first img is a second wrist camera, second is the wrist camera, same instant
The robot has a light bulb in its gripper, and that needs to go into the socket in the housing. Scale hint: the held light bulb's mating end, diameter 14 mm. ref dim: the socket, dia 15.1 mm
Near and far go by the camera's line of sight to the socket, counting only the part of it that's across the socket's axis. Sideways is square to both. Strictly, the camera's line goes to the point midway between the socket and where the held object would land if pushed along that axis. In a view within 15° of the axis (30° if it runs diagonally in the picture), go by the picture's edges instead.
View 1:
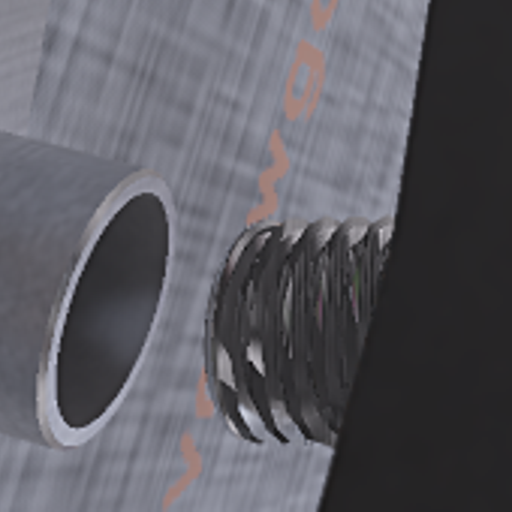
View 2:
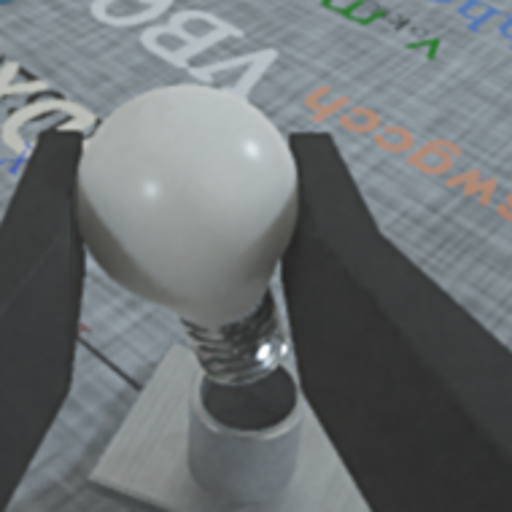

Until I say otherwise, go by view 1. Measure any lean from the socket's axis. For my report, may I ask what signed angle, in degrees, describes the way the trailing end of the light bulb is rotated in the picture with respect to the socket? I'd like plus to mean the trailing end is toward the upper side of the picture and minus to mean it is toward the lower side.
+11.8°

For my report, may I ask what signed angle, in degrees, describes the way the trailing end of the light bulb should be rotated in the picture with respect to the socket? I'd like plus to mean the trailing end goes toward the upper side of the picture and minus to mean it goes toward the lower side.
-11.8°

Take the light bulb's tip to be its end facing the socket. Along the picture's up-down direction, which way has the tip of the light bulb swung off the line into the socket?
Downward

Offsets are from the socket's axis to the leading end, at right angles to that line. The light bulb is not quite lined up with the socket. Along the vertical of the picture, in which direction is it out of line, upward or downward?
Upward

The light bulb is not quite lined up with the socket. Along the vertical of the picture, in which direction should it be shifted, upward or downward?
Downward

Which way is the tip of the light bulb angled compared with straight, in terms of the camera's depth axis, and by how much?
Away from the camera, 11.8°

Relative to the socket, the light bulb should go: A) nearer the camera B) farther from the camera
B
